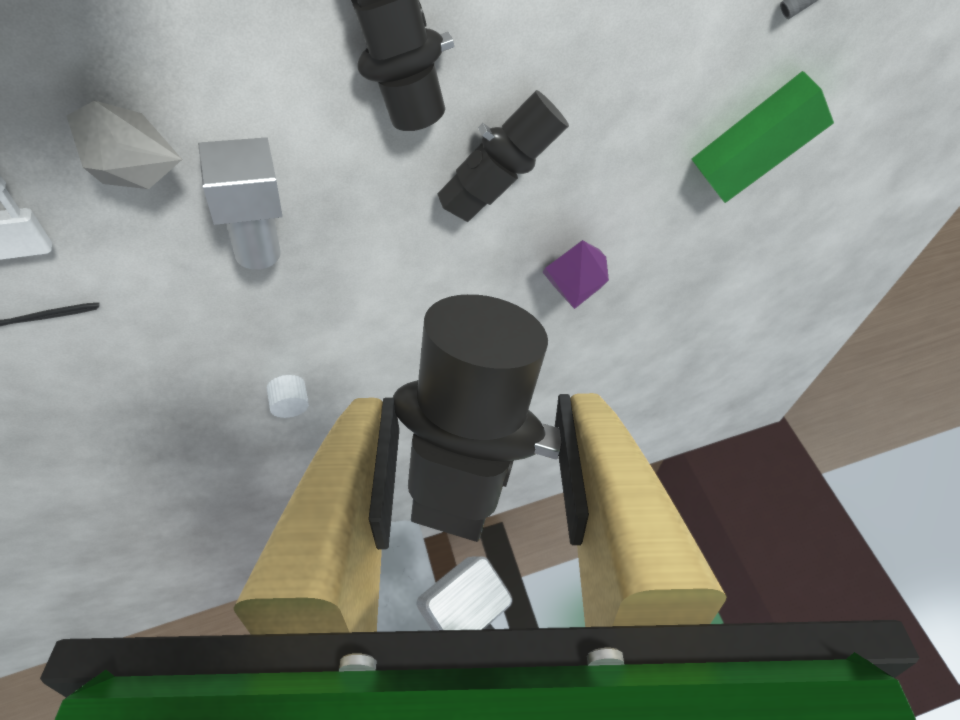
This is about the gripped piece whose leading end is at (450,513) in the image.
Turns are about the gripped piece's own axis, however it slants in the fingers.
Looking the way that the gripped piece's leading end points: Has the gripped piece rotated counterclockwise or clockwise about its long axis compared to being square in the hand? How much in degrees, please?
16° clockwise

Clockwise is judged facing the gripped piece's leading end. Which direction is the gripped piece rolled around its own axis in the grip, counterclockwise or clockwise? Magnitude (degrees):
16° counterclockwise

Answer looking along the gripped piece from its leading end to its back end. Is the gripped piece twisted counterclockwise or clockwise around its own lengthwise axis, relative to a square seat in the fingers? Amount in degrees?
16° counterclockwise

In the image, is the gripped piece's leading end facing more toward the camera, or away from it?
away

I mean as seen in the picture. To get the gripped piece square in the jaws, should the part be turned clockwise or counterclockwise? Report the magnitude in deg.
16° counterclockwise
